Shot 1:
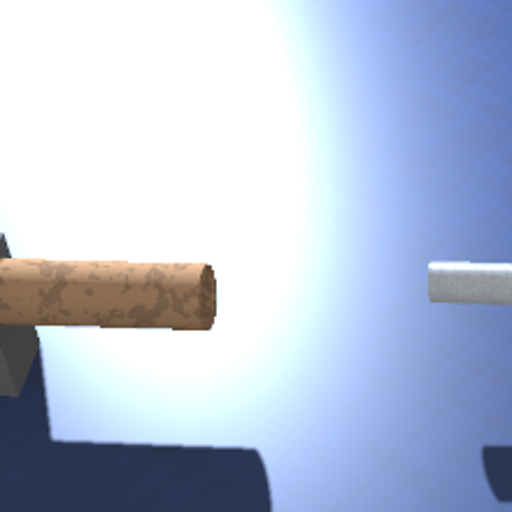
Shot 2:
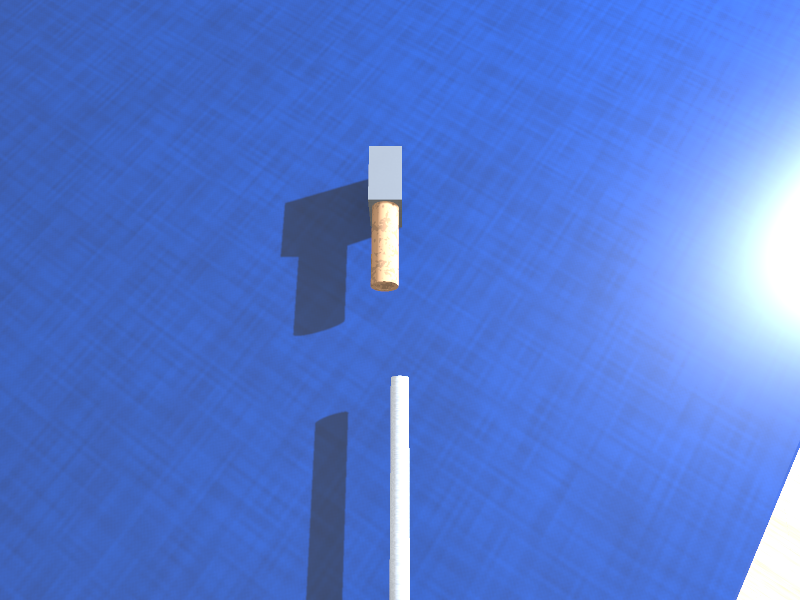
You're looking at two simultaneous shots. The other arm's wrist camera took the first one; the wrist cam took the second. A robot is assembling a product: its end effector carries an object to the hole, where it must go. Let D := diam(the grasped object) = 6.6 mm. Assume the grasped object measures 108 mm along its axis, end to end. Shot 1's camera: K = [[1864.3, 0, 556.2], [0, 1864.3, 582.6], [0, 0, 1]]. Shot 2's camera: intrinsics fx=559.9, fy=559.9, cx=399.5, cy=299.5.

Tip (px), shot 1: (431, 281)
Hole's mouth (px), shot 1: (208, 297)
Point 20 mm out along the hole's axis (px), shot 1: (330, 301)
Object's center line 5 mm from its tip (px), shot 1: (462, 282)
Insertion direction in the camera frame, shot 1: [-0.99, -0.05, 0.10]
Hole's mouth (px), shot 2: (384, 286)
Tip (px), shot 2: (399, 377)
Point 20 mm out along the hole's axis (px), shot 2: (384, 336)
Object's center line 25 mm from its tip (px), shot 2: (399, 448)
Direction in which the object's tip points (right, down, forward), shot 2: [0.00, -0.94, 0.35]
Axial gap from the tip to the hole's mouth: 35 mm
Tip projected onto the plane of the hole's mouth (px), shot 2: (399, 286)
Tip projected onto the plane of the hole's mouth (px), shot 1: (216, 275)
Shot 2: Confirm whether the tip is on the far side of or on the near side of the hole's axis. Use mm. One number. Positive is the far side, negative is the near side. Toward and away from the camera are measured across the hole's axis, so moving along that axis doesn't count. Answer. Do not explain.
0
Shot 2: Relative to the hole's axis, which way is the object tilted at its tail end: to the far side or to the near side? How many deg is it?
0 degrees
